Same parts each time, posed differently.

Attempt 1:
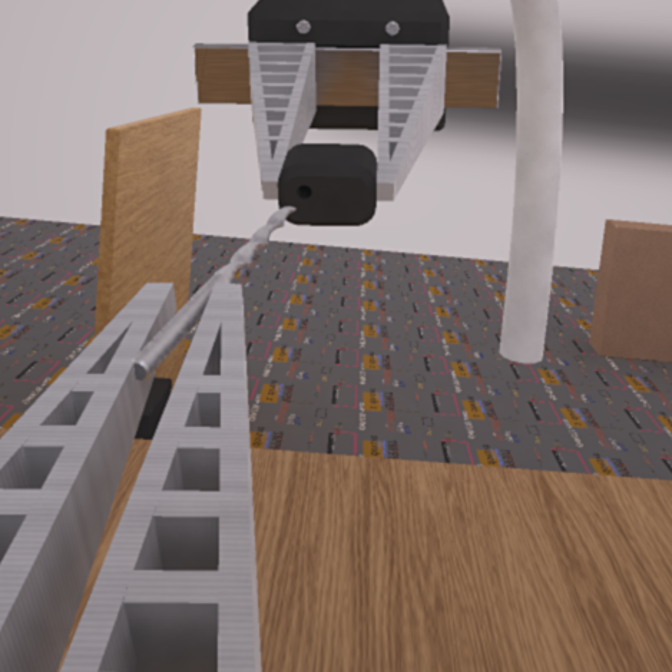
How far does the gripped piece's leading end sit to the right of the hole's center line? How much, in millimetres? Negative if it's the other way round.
-3
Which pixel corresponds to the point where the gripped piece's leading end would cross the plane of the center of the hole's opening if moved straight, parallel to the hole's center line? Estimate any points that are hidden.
[301, 162]
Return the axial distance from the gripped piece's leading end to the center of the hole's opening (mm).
27 mm

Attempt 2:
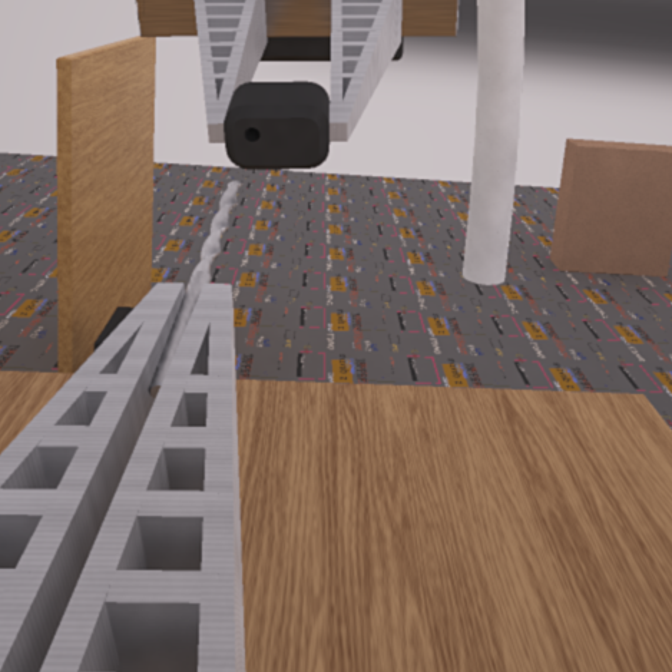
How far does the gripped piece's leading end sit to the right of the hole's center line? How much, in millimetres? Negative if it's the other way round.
-1
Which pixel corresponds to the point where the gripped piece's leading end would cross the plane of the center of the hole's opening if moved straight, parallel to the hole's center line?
[246, 139]
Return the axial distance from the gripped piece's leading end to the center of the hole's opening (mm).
21 mm
